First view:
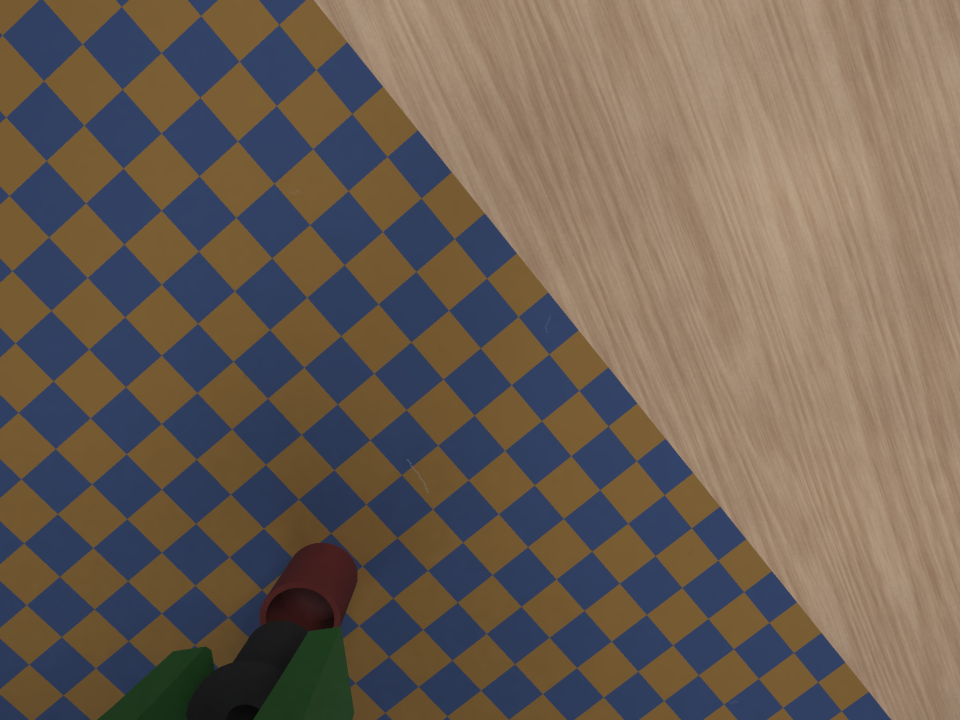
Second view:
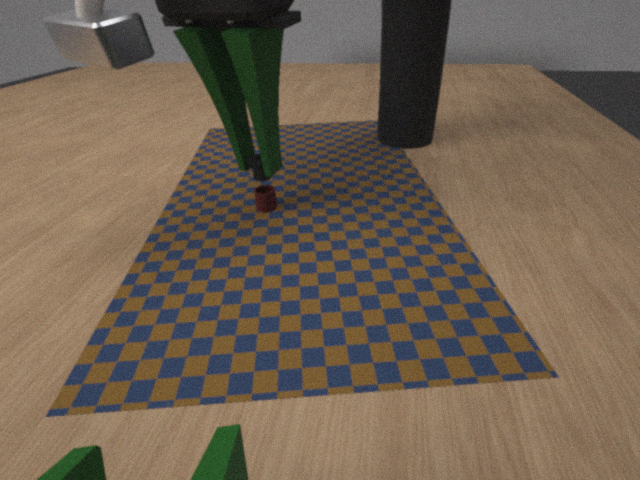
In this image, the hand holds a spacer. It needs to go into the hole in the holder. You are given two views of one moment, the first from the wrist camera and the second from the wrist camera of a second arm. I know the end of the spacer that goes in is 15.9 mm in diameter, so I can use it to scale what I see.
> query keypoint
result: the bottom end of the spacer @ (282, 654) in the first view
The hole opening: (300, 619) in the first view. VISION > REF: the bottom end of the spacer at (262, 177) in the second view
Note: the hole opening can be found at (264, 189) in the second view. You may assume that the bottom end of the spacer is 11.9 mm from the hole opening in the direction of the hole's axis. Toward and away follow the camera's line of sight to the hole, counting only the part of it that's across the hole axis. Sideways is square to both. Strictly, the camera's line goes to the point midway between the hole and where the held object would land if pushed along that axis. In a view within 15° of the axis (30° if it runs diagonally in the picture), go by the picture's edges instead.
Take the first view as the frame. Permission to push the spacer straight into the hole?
Yes. It's lined up and straight, so push it straight in.
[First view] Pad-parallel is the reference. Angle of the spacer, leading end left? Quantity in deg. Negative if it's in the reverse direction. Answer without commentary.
-0.2
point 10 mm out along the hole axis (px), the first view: (284, 648)
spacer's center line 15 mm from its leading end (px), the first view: (251, 711)
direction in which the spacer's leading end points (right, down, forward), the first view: [-0.03, -0.13, 0.99]
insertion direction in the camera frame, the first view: [-0.03, -0.15, 0.99]
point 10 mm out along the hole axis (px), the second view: (263, 179)
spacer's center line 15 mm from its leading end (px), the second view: (260, 161)
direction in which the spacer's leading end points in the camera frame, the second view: [0.03, 0.81, 0.59]
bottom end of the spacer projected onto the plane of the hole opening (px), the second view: (264, 189)
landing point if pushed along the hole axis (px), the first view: (300, 619)
